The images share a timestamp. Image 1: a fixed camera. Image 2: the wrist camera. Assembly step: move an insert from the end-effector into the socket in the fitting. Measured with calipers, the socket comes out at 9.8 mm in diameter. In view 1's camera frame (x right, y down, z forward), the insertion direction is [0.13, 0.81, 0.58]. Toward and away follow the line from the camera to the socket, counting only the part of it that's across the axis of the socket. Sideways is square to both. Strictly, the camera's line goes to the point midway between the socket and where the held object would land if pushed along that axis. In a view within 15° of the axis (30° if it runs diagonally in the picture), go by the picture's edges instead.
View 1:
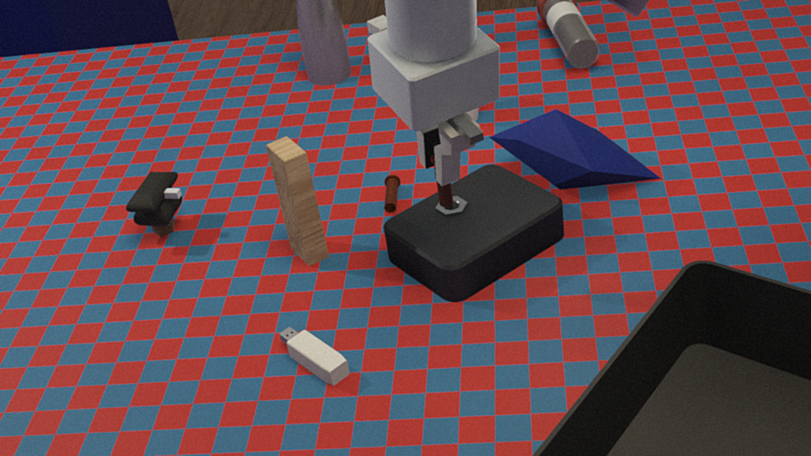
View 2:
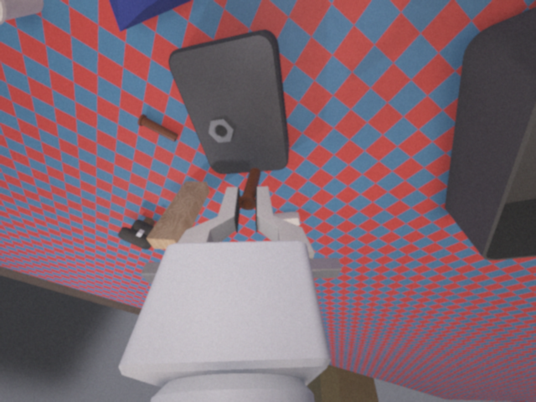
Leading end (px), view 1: (446, 203)
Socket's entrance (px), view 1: (451, 205)
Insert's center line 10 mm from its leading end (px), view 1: (444, 189)
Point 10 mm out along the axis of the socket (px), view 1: (449, 192)
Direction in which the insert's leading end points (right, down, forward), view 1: [0.13, 0.81, 0.58]
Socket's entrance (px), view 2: (220, 131)
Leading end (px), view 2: (255, 172)
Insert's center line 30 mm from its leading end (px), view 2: (247, 200)
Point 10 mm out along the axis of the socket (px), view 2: (217, 137)
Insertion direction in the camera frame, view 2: [0.12, -0.65, 0.75]
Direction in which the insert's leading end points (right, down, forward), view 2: [0.12, -0.65, 0.75]
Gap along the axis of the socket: 26.6 mm
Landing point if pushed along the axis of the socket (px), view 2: (260, 154)
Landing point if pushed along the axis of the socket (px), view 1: (451, 238)
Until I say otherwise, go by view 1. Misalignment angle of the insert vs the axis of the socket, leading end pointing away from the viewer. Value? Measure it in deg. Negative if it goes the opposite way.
0
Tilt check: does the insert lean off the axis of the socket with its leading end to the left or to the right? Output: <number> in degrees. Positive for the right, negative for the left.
0
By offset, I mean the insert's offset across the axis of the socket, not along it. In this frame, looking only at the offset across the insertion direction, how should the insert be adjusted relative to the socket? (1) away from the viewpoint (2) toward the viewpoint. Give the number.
1
